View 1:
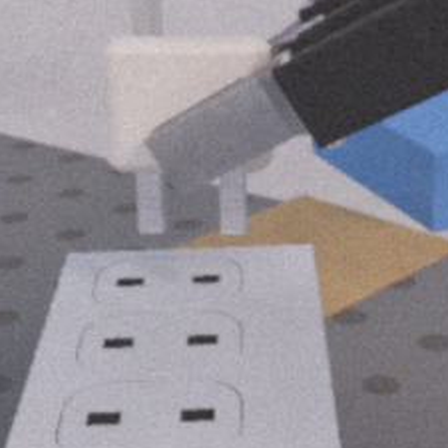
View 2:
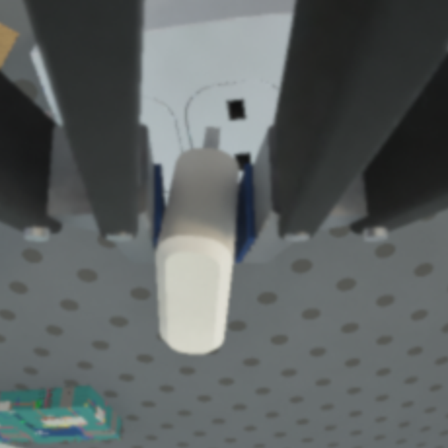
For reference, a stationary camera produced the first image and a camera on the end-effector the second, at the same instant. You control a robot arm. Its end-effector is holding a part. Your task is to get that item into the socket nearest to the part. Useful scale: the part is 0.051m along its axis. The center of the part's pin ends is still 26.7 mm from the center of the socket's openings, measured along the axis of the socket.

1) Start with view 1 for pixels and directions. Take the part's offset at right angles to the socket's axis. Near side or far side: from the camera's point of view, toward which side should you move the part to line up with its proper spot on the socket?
Near side
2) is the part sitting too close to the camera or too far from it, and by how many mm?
too far from the camera, 8 mm
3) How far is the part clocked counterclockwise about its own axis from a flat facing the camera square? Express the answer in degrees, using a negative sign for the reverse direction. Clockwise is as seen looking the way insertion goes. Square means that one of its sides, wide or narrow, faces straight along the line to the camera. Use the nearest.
-13
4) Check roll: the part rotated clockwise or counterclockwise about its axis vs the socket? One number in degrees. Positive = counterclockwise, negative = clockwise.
-10
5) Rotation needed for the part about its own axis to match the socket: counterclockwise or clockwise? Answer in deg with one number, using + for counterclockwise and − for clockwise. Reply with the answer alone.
+10
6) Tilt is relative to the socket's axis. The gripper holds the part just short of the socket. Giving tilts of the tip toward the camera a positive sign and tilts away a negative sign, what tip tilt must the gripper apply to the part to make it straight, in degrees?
-5°
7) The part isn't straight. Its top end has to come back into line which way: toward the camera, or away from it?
toward
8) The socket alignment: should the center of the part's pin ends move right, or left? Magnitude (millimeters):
10 mm left
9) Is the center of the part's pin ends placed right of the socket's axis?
Yes
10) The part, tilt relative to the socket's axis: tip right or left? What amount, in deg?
1° left
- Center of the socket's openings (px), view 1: [160, 341]
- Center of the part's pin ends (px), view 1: [193, 233]
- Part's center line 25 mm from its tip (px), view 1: [189, 140]
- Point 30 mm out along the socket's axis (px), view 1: [153, 236]
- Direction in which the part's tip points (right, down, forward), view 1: [0.03, 0.97, 0.25]
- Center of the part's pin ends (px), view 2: [211, 165]
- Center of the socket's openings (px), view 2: [240, 136]
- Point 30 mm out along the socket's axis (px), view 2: [245, 195]
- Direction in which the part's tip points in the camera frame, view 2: [0.13, -0.74, 0.66]
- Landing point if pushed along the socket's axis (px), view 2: [210, 116]
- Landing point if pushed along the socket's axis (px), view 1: [198, 324]
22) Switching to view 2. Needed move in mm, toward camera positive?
-9 mm
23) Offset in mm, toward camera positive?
9 mm
